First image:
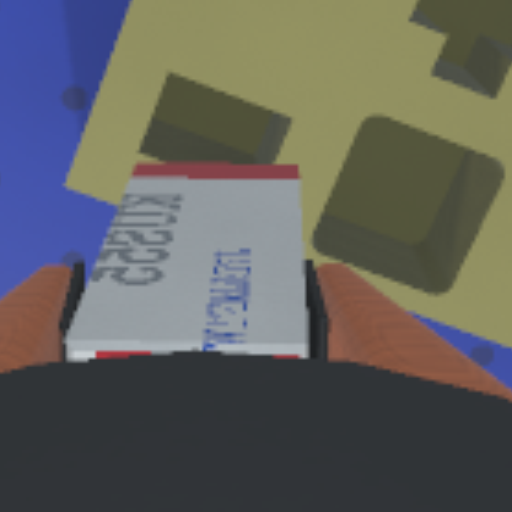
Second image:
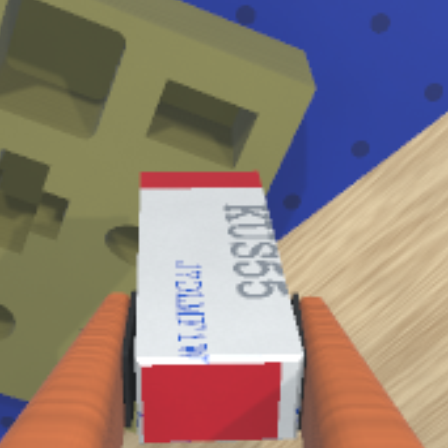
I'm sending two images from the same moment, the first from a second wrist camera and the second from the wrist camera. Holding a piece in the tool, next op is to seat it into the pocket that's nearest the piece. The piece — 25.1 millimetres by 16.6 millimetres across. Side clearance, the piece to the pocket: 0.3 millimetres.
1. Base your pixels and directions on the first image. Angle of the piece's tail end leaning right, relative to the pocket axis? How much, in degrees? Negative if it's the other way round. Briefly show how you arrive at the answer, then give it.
Tip at (217, 212)
50 mm back along its center line: (198, 339)
If it were straight, that would be at (219, 338)
The difference has a component of 21.6 px left
At about 8.34 px/mm, that's 21.6 / 8.34 = 2.6 mm
Its tail end leans asin(2.6 / 50) = 3° that way, so its tip points right
So: -3
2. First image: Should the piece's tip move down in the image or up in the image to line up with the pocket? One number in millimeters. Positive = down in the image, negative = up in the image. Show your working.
Tip at (217, 212), pocket at (215, 135)
Gap along the axis ≈ 49.4 mm
Pushed straight in, it lands at (216, 136)
Its miss has a component of 0.6 px down in the image
Scale that way ≈ 4.98 px/mm
Offset = 0.6 / 4.98 = 0.1 mm
So: -0.1
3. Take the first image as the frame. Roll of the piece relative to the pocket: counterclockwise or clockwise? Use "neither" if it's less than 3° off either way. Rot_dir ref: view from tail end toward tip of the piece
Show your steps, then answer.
Across its tip, its midline runs from (143, 211) to (292, 213)
Matched to the pocket, that would run from (147, 186) to (286, 238)
So it's rolled about 21° counterclockwise
So: counterclockwise
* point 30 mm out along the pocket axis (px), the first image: (216, 178)
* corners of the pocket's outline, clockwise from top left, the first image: (168, 71), (293, 118), (260, 197), (137, 152)
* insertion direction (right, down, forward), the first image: [-0.01, -0.34, 0.94]
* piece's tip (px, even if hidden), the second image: (199, 205)
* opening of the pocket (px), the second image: (201, 125)
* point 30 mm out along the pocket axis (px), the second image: (200, 170)
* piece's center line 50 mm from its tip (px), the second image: (211, 329)
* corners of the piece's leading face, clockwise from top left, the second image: (144, 174), (253, 173), (251, 234), (146, 236)
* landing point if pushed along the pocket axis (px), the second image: (201, 125)
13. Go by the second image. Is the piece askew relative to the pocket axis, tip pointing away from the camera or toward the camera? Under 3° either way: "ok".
ok
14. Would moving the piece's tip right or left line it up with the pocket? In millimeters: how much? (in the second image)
right, 0.2 mm
